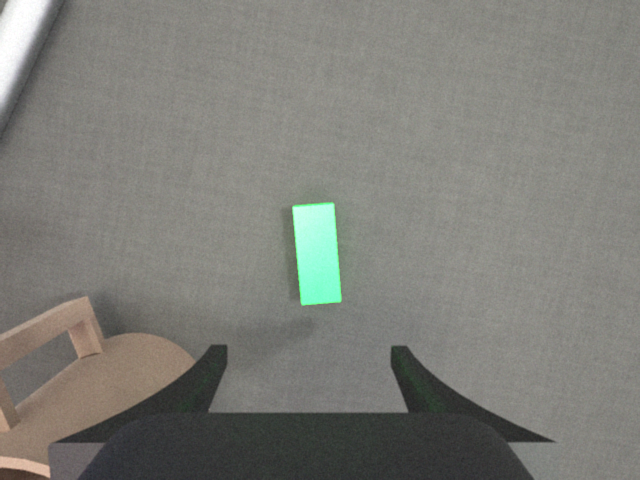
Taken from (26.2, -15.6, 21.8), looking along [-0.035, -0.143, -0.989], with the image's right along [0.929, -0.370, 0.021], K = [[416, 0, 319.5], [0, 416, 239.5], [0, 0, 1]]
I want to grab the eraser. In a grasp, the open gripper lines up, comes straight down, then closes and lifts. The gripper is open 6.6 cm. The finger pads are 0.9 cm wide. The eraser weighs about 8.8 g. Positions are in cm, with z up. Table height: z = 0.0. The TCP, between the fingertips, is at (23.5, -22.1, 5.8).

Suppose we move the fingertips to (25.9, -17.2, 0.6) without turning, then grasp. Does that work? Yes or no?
Yes

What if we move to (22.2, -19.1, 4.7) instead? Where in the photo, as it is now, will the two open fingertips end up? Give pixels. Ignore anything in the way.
(175, 292) and (333, 293)

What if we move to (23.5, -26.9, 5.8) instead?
(273, 455) and (430, 455)

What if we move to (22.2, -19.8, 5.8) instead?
(173, 315) and (340, 316)
